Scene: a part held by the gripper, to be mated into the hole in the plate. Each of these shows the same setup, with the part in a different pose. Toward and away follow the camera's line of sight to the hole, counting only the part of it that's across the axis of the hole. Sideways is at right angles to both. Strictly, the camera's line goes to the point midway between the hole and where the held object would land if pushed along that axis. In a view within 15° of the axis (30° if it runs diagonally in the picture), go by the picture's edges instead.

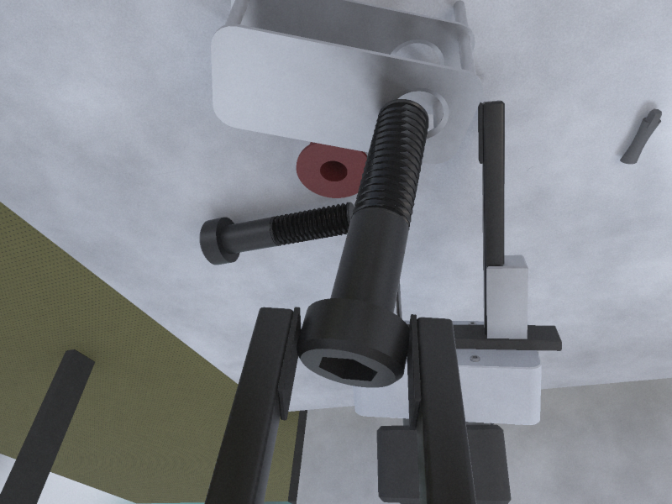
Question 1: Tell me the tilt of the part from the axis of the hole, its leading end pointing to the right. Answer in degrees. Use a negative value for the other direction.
9
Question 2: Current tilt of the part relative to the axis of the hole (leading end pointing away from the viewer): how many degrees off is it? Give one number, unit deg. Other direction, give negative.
-5
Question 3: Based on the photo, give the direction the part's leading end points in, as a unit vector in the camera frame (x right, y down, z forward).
[0.22, -0.82, 0.52]
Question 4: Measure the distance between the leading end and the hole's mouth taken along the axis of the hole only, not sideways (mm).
2 mm

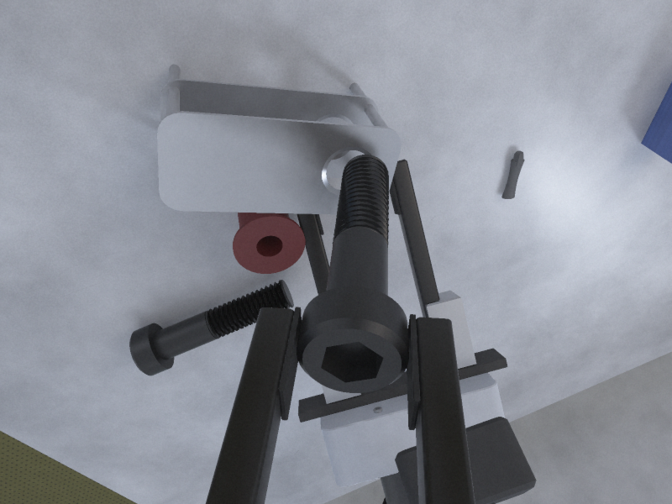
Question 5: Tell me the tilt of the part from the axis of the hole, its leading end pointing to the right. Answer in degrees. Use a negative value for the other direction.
16
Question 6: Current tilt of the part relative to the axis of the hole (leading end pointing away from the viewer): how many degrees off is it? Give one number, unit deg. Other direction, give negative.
8
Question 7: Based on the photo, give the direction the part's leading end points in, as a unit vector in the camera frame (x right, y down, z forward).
[0.08, -0.62, 0.78]
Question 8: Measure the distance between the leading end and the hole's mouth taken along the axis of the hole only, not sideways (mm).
5 mm

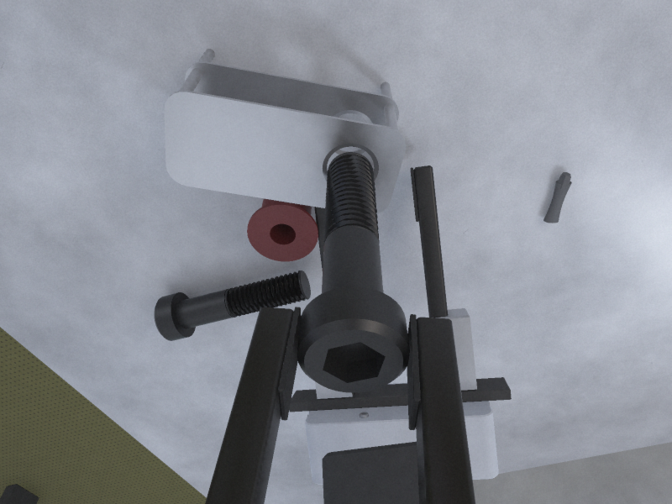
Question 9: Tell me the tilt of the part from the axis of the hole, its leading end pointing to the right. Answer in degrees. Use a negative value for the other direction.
0
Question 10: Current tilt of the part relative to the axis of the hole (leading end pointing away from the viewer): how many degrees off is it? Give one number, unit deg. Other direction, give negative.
-1
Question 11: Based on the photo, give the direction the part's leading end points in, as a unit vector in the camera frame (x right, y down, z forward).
[0.01, -0.63, 0.77]
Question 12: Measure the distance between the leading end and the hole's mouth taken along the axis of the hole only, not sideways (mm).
2 mm

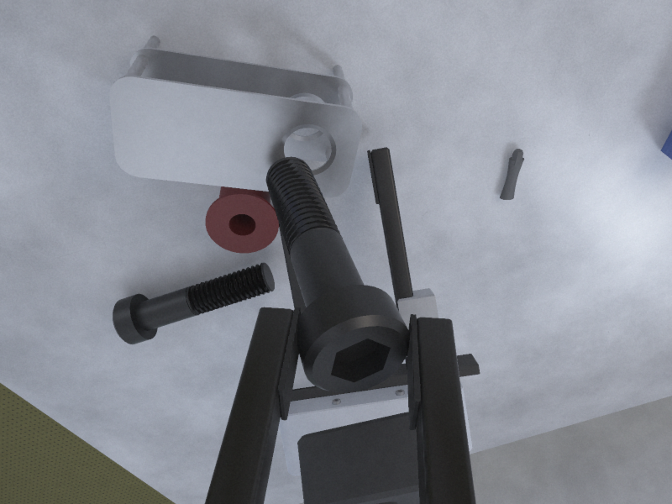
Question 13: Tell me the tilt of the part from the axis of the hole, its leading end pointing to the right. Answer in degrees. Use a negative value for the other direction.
-10
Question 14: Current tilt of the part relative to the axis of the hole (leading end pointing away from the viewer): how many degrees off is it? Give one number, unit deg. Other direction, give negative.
0
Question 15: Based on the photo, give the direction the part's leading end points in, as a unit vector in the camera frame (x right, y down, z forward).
[-0.26, -0.61, 0.75]
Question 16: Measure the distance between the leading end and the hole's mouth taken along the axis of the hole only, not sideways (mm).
7 mm

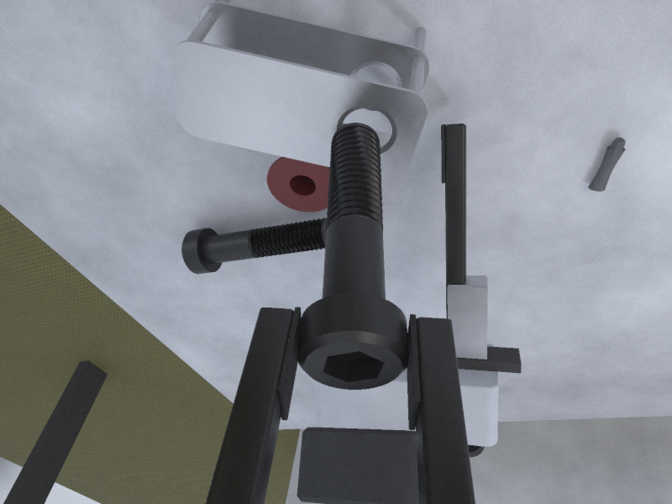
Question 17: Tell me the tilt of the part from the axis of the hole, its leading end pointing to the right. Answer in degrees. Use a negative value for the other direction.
-6
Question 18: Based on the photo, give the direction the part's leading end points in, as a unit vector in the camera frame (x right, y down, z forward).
[0.03, -0.75, 0.66]
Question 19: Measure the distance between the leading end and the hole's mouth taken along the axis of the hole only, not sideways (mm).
1 mm

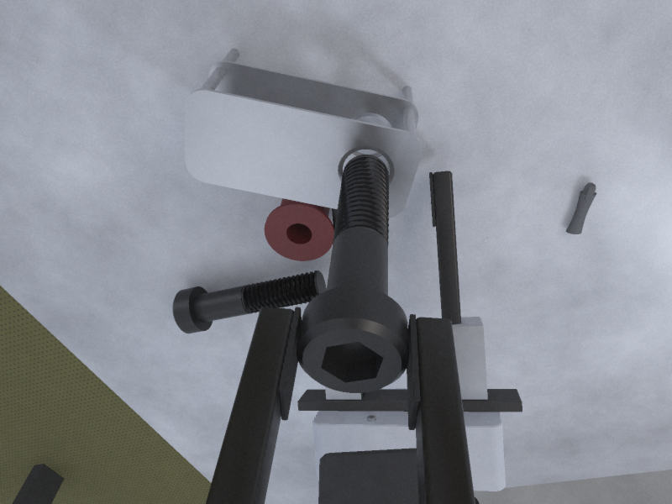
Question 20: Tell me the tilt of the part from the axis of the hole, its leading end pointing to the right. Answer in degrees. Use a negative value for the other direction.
0
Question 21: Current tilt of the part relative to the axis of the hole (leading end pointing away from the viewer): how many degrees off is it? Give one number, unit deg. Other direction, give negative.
0
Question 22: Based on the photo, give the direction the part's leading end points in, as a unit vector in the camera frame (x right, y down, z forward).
[0.08, -0.62, 0.78]
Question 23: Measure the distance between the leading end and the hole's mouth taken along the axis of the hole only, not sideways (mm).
2 mm

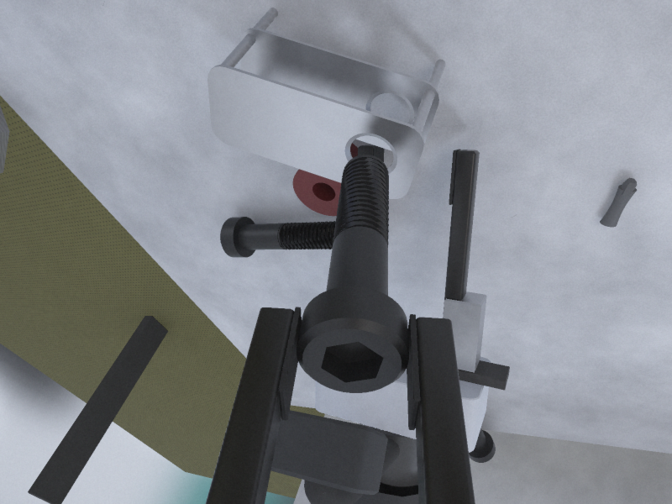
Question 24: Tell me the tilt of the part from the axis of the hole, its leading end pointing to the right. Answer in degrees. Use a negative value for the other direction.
-9
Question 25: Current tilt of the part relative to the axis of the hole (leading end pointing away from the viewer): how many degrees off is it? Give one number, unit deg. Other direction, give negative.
15
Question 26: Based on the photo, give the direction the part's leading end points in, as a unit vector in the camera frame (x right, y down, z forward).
[0.08, -0.62, 0.78]
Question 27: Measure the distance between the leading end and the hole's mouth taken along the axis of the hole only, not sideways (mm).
14 mm

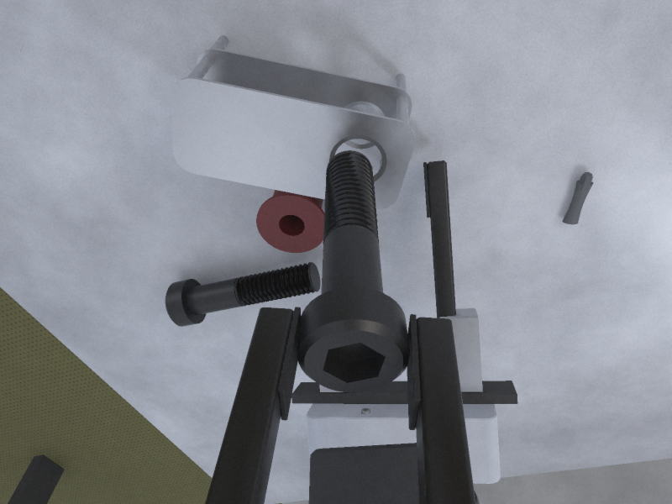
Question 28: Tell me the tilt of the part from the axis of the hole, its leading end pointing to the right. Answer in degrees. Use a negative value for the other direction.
-4
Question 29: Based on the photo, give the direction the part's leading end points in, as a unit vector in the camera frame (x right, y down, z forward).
[0.01, -0.64, 0.77]
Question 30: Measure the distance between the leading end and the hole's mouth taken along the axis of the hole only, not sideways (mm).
1 mm
